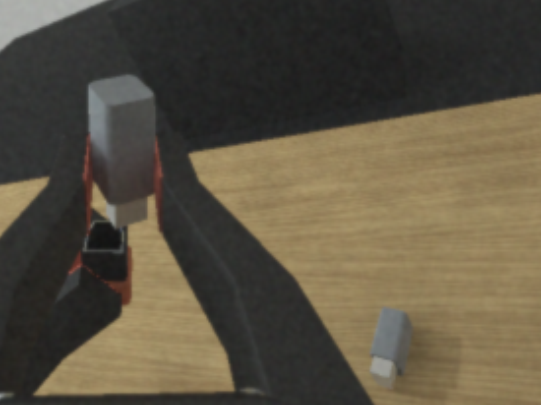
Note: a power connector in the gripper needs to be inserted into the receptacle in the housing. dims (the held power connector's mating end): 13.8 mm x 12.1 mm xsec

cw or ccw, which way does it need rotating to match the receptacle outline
cw
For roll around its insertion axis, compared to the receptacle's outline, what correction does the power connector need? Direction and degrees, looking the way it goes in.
Clockwise 26°
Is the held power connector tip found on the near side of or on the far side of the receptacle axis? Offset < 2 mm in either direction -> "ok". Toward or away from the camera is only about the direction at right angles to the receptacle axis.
ok
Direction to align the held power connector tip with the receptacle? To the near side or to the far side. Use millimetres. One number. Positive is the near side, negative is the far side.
0.0
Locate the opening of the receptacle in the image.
(104, 236)
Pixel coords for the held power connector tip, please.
(123, 212)
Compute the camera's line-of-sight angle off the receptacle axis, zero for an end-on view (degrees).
48 degrees
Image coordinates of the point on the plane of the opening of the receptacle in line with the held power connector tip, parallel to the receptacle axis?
(124, 235)
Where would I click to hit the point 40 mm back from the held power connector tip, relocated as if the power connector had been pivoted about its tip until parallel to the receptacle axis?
(121, 114)
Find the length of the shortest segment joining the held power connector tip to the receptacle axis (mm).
7.2 mm
